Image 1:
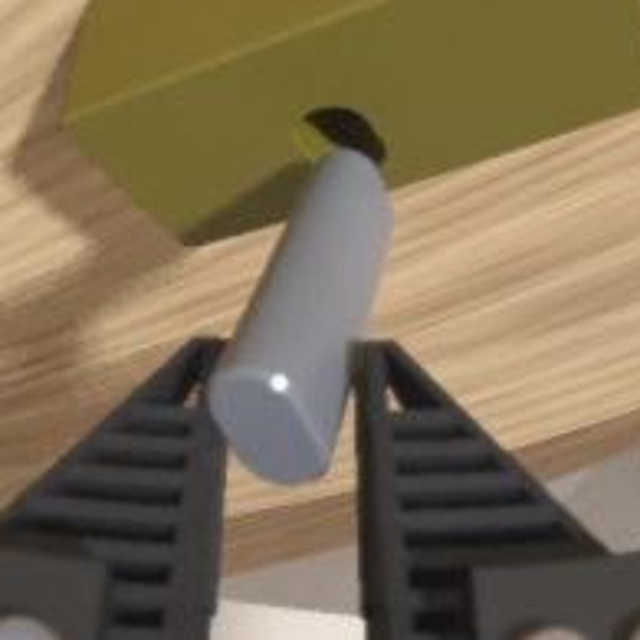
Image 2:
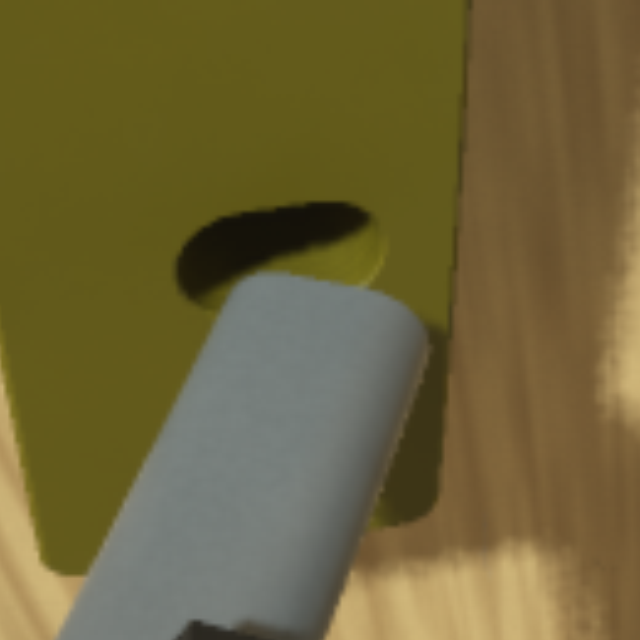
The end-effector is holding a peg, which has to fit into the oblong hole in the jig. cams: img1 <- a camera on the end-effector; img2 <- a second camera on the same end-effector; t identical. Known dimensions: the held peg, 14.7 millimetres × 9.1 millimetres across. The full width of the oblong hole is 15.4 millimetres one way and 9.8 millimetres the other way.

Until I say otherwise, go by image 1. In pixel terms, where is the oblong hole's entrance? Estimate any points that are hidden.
(341, 144)
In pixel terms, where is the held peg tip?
(354, 196)
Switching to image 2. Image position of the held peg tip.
(329, 323)
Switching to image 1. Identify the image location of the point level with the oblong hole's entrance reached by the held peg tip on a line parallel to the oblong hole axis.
(351, 150)
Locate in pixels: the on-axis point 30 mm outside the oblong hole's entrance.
(351, 342)
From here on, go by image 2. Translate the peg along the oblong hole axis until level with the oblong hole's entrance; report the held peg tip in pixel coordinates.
(306, 251)
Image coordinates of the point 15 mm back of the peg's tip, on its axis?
(261, 481)
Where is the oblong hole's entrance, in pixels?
(281, 261)
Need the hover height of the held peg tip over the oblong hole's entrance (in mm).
8 mm
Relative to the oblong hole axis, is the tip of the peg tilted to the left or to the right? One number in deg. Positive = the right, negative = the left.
28
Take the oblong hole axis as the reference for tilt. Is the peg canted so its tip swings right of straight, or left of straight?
Right
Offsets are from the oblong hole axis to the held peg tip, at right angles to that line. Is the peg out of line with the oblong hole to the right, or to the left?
right
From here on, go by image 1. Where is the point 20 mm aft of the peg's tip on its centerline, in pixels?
(324, 278)
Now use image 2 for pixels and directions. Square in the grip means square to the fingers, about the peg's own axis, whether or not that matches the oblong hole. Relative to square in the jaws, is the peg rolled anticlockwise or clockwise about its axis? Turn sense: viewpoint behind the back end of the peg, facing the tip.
Anticlockwise
